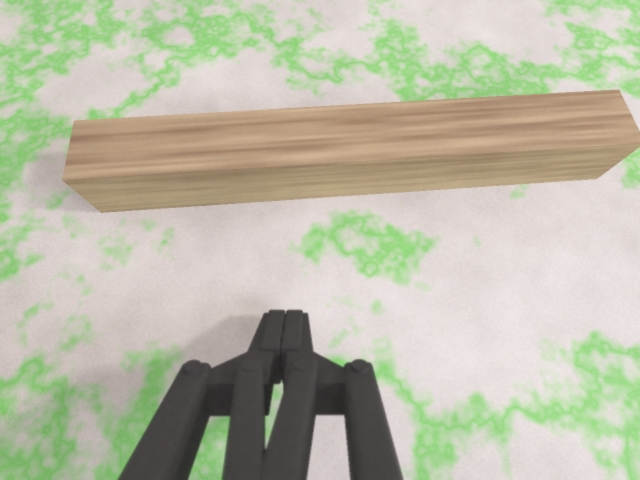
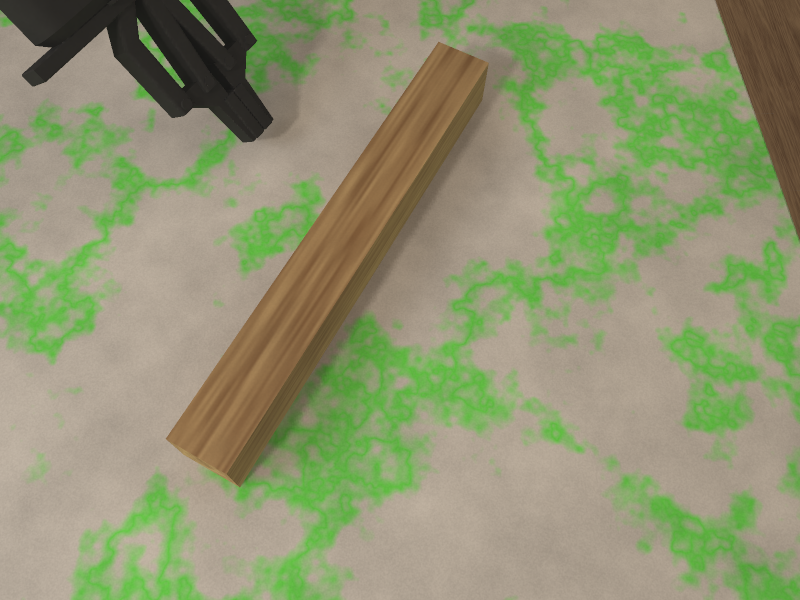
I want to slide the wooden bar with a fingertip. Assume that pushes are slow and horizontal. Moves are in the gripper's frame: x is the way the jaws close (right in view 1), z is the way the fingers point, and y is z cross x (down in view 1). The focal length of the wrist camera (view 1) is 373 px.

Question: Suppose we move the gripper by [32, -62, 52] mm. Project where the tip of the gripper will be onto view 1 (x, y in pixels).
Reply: [363, 137]

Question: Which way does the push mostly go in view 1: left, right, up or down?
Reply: up

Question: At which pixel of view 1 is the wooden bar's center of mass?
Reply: [355, 152]

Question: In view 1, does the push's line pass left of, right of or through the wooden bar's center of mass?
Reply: Through it

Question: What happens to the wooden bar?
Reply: It slides along with almost no turn.

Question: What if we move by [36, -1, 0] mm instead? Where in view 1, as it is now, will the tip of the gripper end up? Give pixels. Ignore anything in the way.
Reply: [388, 323]
